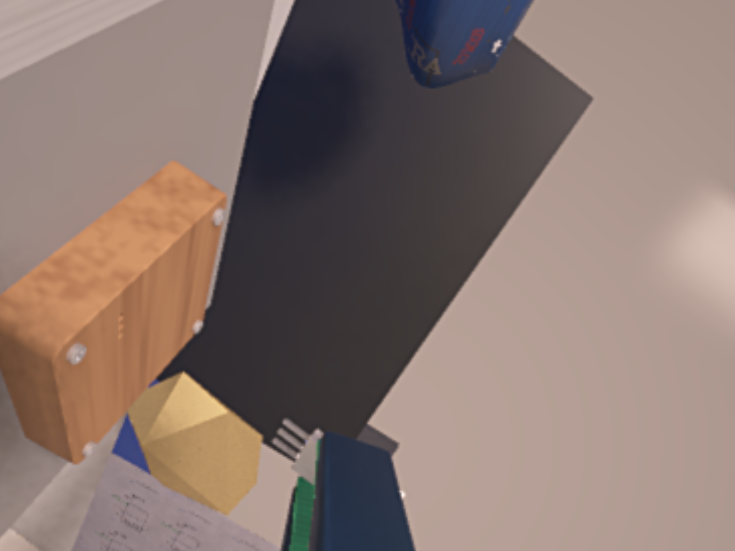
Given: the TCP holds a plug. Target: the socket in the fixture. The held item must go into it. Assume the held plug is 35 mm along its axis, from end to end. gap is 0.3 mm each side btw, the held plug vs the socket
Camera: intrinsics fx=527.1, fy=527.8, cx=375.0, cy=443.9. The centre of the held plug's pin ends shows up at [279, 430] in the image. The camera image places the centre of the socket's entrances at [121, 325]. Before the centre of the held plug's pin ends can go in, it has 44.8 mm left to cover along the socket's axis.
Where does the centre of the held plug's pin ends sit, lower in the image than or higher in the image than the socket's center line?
lower

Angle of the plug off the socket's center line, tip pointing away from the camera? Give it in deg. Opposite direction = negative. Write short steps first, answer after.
If it were straight, the plug would be seen about 89° from end-on
It's seen about 79° from end-on
Its tail end leans 89 - 79 = 10° nearer to the camera, so its tip points further from the camera
Answer: 10

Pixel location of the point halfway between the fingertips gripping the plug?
[340, 468]

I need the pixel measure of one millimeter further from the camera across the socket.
1.6

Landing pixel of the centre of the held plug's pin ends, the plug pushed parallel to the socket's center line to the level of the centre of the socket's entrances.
[115, 331]
